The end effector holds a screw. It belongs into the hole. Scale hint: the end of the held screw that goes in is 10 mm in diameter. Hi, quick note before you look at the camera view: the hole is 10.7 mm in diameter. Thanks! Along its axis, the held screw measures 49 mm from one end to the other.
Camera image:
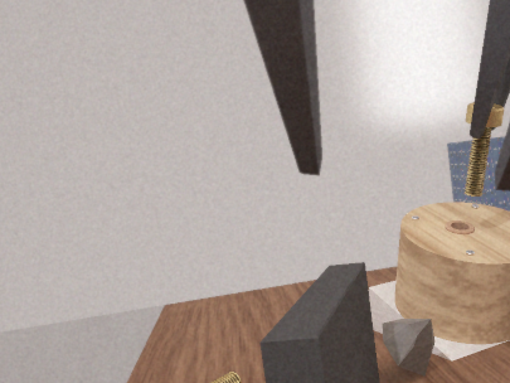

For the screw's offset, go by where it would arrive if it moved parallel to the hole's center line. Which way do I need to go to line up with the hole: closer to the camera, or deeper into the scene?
Deeper into the scene.
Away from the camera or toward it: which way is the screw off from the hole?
toward
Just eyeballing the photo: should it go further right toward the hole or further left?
It should go further left.
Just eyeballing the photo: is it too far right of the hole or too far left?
It's too far right.
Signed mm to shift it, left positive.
5.0 mm
